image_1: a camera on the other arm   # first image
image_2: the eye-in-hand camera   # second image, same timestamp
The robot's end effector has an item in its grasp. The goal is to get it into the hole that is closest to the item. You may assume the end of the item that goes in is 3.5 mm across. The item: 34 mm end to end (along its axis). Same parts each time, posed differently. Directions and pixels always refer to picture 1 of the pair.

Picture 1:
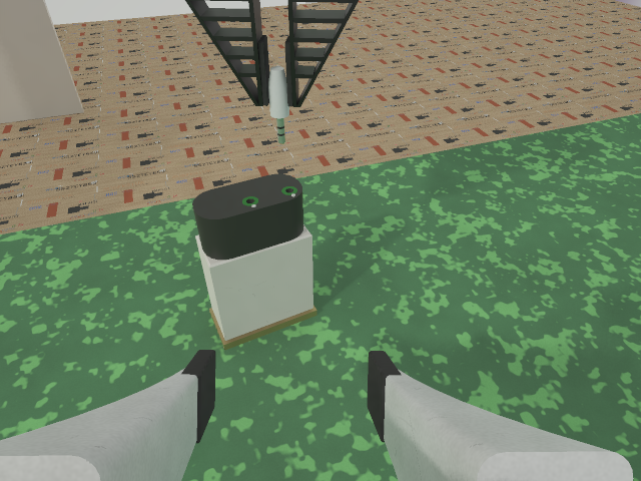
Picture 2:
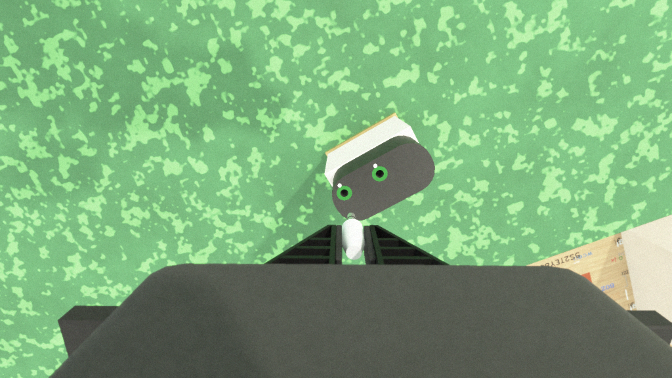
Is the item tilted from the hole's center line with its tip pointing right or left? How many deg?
0 degrees
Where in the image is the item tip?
(281, 142)
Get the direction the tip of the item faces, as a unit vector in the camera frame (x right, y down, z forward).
[0.00, 0.77, 0.64]

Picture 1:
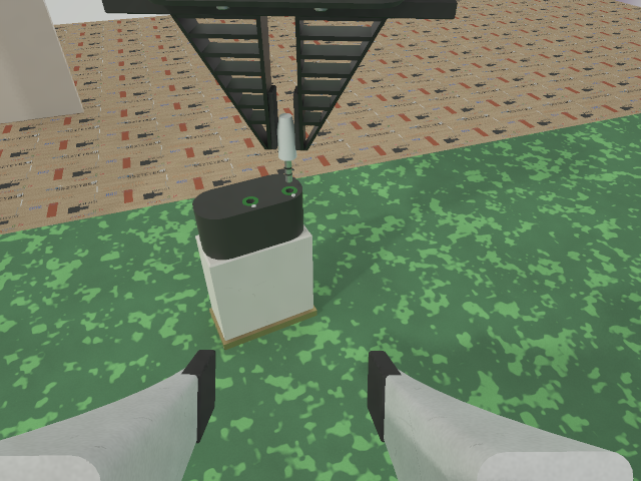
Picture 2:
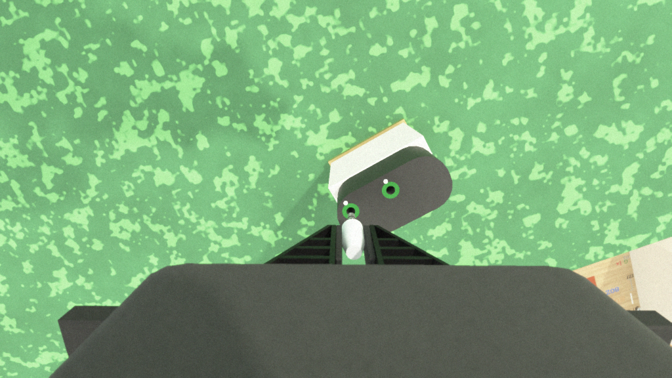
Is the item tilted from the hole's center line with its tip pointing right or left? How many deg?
0 degrees
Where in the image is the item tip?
(289, 181)
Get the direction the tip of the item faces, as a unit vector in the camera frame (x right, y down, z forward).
[0.00, 0.77, 0.64]

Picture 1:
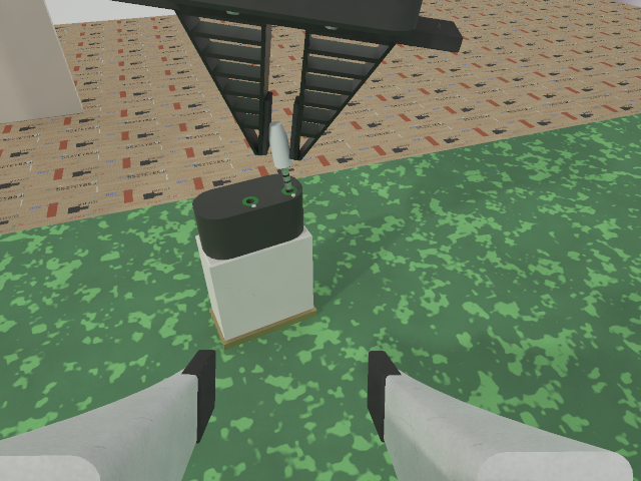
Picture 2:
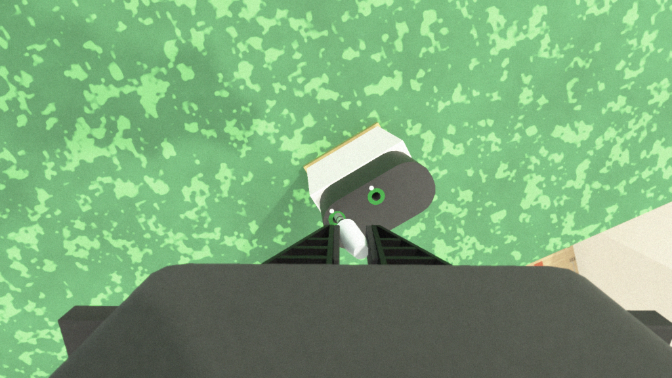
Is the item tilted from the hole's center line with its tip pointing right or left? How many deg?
Right, 8 degrees
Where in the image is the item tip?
(288, 188)
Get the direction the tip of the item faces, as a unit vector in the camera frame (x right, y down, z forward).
[0.13, 0.77, 0.63]

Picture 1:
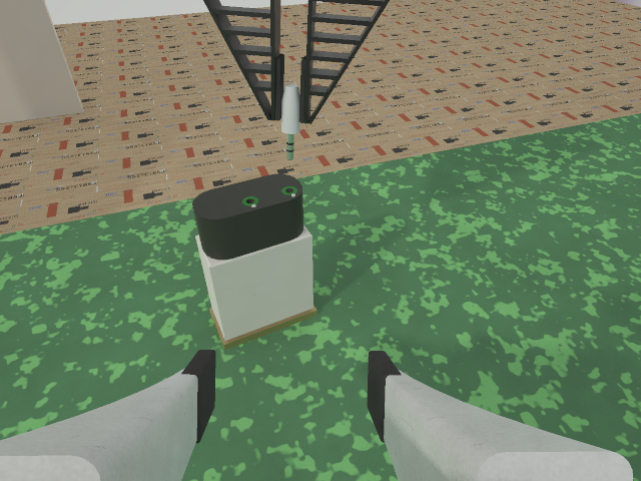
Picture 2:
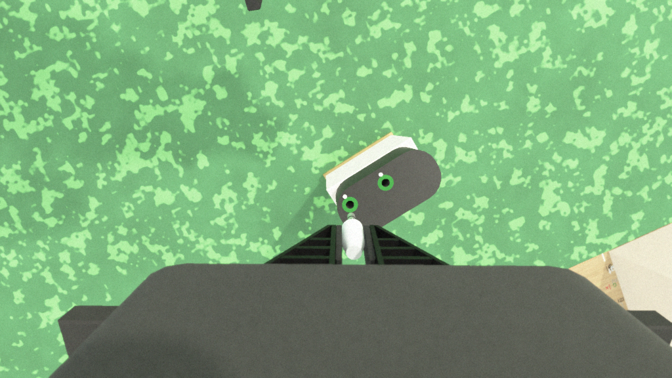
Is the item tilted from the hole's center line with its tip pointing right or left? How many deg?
Left, 4 degrees
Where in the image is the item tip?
(289, 159)
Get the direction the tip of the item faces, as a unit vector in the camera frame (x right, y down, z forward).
[-0.06, 0.84, 0.54]
